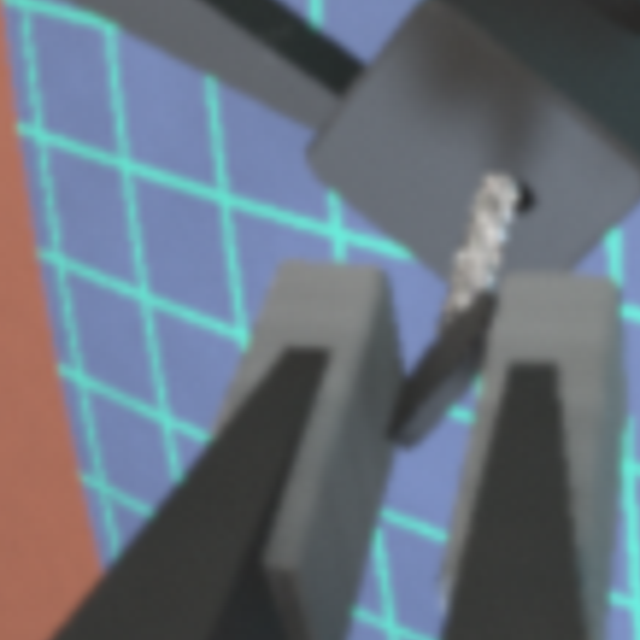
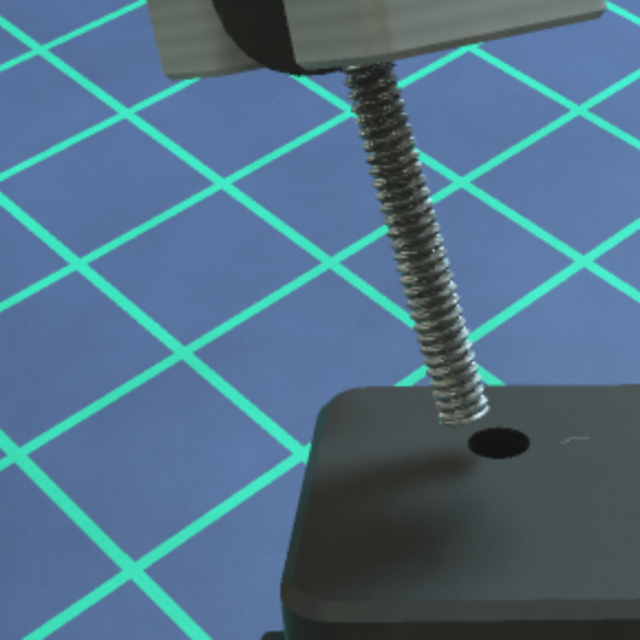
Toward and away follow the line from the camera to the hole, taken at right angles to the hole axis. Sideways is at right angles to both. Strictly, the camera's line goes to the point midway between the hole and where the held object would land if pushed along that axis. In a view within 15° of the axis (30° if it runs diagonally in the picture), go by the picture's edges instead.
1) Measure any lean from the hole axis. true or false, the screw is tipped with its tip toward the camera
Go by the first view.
false
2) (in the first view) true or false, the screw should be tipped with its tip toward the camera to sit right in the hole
true
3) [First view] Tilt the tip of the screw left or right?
Right
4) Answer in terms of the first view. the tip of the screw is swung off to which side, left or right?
left
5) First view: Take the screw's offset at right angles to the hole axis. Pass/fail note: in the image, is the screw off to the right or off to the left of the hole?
Off to the left
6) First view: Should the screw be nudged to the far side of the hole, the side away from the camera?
Yes
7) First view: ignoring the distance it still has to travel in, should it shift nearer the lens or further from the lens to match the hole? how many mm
further from the lens, 3 mm
